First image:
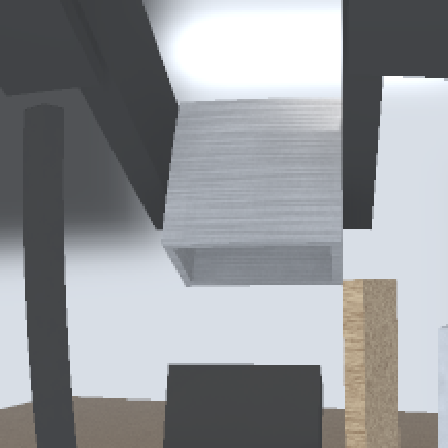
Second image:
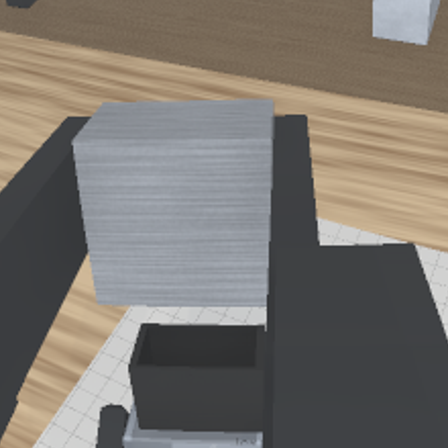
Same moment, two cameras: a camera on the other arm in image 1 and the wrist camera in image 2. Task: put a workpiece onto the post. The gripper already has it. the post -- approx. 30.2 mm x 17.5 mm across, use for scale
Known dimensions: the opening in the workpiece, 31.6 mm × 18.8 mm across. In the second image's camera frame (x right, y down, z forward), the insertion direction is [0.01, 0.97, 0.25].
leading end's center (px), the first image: (256,265)
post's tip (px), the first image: (249,376)
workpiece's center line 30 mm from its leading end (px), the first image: (264,145)
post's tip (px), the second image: (198,346)
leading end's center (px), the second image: (192,277)
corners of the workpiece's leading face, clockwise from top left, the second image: (121,249), (278,249), (277,307), (97,305)
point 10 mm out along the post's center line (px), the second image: (195,311)
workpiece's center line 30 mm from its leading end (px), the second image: (180,143)
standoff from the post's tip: 22.5 mm
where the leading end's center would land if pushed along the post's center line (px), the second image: (201,360)
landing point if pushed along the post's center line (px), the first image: (251,369)

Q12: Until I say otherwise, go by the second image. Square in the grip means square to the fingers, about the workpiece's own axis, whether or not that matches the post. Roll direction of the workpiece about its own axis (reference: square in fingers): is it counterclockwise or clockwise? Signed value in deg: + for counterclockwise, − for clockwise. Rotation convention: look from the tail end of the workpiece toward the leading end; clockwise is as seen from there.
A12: 0.0

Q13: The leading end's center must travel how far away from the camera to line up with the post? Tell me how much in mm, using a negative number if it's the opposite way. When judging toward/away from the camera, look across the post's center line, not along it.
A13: 5.6
